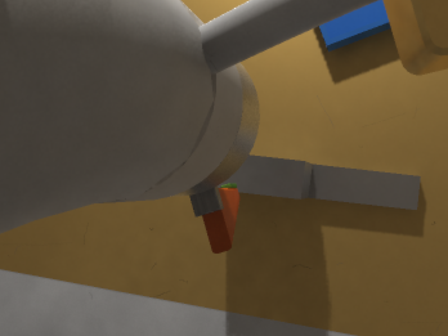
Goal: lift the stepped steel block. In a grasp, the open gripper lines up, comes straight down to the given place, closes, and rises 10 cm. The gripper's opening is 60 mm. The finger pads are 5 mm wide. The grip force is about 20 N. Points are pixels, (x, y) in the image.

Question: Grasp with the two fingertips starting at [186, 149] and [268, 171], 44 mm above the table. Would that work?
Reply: No.
